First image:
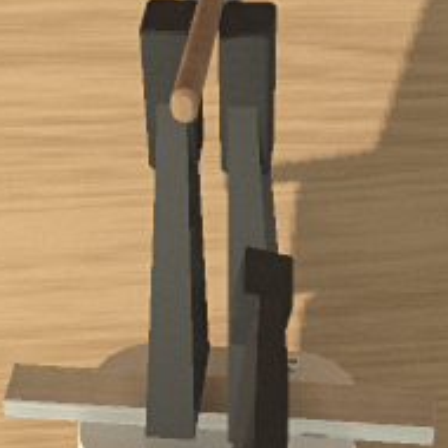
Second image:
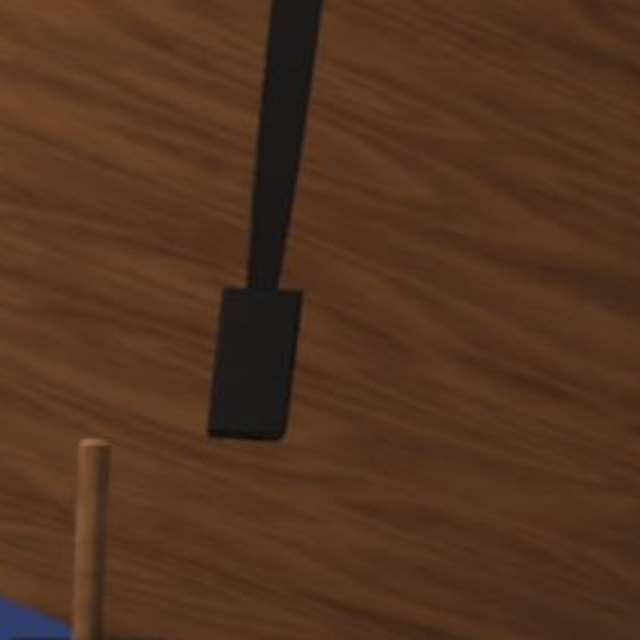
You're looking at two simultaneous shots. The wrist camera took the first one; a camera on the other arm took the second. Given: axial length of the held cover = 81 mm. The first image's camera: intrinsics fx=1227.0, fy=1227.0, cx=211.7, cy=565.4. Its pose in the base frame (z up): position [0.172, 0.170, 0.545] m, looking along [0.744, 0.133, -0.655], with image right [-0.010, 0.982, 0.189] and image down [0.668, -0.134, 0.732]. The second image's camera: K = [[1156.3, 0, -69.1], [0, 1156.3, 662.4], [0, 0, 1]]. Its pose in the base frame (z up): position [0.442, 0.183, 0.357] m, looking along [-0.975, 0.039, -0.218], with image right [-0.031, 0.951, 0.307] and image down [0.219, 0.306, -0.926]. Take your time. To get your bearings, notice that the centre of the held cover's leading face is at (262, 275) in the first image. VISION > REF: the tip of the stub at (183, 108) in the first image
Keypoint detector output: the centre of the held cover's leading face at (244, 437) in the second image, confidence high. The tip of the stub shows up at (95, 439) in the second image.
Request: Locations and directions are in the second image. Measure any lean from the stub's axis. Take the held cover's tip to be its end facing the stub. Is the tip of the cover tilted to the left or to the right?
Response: The tip is tilted to the left.

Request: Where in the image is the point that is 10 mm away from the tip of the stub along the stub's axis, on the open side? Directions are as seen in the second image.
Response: (97, 368)

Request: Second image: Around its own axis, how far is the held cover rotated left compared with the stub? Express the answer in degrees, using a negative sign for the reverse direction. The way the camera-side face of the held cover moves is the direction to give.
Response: +13

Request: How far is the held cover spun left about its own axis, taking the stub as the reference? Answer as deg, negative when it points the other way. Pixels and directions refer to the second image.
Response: +13

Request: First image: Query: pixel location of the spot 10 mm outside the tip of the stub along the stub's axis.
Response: (175, 139)

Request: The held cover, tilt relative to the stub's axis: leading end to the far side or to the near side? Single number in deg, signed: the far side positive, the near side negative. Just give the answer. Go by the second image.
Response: -5

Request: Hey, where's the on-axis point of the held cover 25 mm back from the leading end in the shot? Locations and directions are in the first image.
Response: (260, 352)

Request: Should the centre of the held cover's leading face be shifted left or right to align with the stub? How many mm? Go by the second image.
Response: 19.0 mm left

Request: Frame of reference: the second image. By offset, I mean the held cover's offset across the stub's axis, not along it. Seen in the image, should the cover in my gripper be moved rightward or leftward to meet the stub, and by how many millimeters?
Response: Leftward, 19.0 mm

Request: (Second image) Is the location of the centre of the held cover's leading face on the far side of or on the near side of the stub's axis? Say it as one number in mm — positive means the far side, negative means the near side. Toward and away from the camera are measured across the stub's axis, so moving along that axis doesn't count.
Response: -27.5

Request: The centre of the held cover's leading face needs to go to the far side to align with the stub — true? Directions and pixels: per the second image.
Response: yes

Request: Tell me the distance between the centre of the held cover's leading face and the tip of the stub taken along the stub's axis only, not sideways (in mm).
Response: 1.3

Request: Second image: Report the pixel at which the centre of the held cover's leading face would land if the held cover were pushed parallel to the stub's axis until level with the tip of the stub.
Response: (243, 448)

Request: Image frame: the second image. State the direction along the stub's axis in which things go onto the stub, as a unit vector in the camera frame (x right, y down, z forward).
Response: [-0.01, 0.98, 0.22]

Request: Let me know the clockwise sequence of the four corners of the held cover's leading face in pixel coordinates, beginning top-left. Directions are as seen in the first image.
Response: (245, 244), (293, 255), (279, 304), (232, 294)

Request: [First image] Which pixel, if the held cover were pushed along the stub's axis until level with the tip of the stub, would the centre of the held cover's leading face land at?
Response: (263, 271)

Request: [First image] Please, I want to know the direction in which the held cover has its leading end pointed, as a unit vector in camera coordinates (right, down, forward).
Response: [0.04, -0.69, 0.73]

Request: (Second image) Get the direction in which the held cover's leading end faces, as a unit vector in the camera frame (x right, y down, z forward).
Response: [-0.08, 0.99, 0.14]

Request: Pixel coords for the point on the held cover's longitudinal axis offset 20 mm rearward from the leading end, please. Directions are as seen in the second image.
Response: (264, 262)

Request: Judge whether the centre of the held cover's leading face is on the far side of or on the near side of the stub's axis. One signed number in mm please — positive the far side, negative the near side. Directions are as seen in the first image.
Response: +27.6
